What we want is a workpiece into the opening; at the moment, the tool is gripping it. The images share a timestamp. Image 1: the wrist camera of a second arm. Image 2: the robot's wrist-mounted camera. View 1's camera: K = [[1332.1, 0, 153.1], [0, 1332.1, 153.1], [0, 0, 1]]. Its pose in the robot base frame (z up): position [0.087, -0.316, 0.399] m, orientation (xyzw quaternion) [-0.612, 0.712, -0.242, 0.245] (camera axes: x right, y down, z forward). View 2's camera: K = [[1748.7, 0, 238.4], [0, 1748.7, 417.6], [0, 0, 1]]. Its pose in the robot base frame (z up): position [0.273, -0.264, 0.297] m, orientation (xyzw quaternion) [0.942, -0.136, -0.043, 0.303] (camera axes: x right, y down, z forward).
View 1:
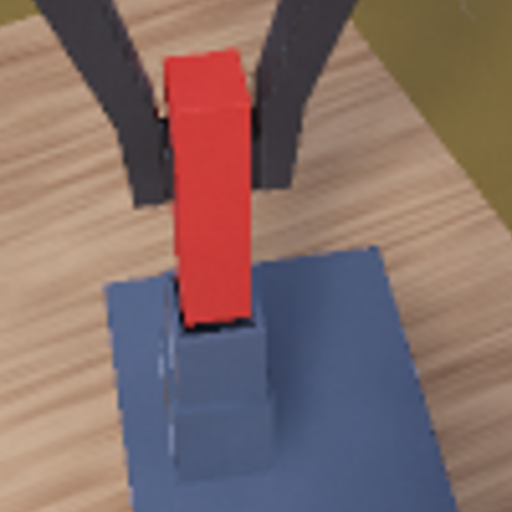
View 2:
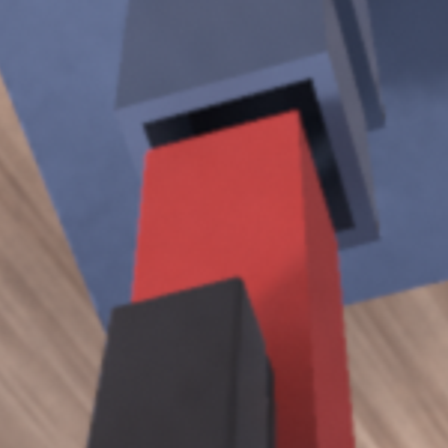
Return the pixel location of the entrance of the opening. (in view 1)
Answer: (213,301)

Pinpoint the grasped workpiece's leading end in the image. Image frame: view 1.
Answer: (212,294)

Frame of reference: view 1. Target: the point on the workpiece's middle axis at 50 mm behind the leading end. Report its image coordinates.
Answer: (208,148)

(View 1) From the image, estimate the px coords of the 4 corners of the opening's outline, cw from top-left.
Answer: (172,276), (242,266), (255,326), (182,336)

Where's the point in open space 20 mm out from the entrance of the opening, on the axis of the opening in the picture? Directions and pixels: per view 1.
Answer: (211,248)

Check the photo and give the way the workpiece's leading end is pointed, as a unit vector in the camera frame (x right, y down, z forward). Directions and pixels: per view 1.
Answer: [0.05, 0.64, 0.76]

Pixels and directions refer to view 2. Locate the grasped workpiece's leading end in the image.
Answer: (243,196)

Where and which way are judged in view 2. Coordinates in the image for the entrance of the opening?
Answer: (250,176)

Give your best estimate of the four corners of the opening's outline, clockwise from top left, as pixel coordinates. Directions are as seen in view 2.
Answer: (141,123), (311,77), (355,227), (194,269)

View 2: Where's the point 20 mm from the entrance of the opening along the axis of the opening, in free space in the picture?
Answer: (252,287)

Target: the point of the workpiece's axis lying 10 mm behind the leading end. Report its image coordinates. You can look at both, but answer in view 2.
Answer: (243,250)

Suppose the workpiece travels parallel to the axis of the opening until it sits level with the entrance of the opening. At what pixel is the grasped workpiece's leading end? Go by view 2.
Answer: (243,177)

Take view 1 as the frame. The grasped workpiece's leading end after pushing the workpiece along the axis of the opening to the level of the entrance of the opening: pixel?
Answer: (213,304)

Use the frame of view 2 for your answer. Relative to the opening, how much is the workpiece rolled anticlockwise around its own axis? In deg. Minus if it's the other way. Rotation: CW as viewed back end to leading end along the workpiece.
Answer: 0

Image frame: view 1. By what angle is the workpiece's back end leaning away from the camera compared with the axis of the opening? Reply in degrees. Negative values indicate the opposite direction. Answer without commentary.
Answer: 0

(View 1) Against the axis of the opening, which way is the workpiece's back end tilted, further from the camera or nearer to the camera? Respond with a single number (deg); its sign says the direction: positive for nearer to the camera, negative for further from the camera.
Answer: 0
